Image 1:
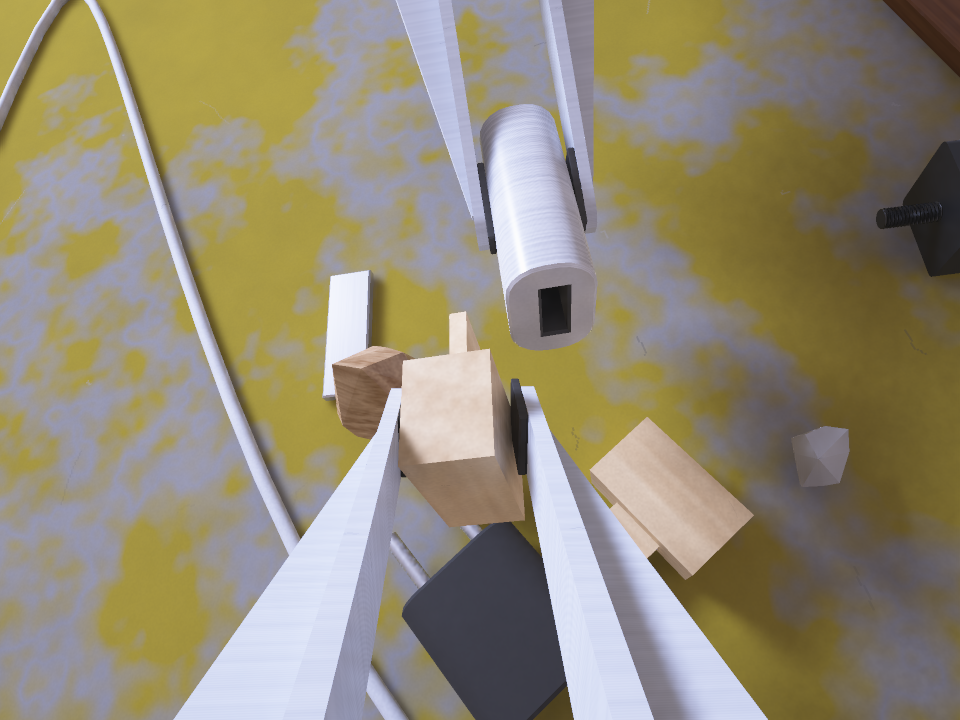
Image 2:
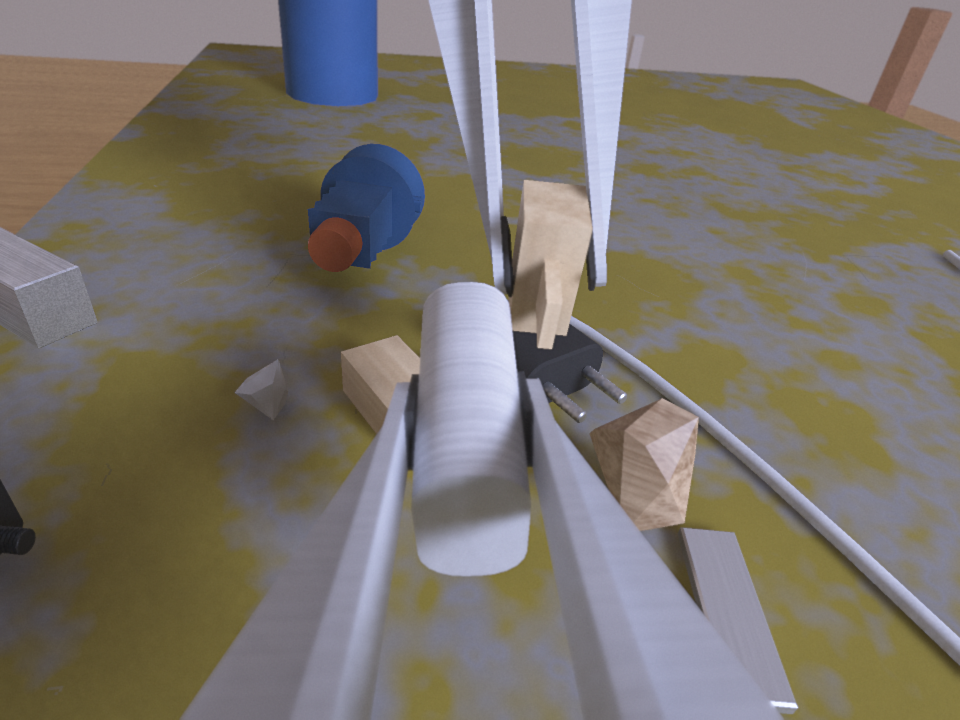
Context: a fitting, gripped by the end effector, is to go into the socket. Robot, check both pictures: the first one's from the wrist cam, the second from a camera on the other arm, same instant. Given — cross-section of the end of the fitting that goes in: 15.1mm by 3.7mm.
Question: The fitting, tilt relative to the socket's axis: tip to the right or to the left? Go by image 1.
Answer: Right
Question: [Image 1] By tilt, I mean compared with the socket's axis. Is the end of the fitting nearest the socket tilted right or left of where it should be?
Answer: right
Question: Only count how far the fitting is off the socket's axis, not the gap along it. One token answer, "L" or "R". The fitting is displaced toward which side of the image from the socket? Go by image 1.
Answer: L
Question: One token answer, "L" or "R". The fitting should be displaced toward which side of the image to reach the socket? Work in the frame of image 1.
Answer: R
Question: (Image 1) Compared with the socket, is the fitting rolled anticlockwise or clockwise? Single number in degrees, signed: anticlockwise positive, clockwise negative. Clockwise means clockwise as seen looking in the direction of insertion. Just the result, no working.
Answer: 5
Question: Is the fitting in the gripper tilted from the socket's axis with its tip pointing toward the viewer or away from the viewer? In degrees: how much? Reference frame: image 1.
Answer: 1 degree away
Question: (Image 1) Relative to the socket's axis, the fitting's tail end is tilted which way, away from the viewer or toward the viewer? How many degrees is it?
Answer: 1 degree toward
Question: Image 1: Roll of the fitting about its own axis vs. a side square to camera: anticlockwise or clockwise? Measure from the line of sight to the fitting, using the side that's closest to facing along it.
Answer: Anticlockwise
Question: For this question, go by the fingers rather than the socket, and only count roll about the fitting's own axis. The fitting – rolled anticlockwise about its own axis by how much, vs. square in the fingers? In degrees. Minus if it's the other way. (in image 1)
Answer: 13
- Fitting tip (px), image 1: (465, 331)
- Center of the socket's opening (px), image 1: (555, 312)
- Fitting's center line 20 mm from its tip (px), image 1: (467, 409)
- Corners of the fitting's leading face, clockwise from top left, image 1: (450, 313), (466, 311), (479, 347), (465, 349)
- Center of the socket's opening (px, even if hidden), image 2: (464, 335)
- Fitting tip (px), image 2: (549, 326)
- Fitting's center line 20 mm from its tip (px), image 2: (546, 277)
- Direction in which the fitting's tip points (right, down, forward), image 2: [-0.04, 0.70, -0.72]
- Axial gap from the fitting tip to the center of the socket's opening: 1.8 mm
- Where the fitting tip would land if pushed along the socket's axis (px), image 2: (550, 331)
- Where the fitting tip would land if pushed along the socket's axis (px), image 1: (464, 324)
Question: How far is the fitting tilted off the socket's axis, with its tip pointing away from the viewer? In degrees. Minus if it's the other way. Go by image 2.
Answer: 1
